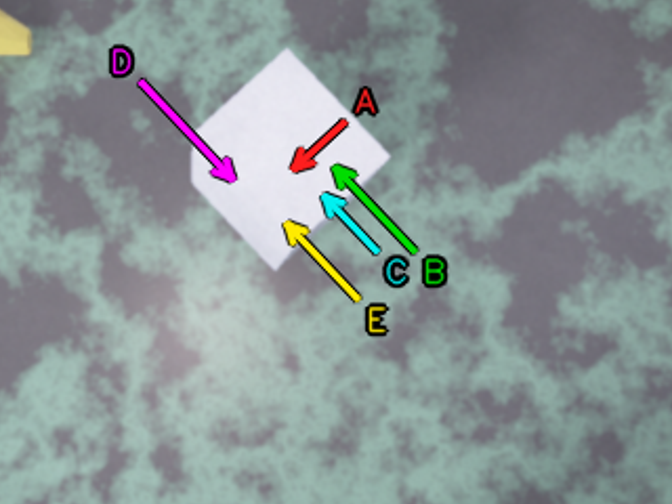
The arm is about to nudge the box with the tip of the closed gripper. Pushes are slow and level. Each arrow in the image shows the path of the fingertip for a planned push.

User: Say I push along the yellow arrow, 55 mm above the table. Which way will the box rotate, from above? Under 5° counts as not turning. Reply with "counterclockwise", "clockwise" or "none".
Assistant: clockwise
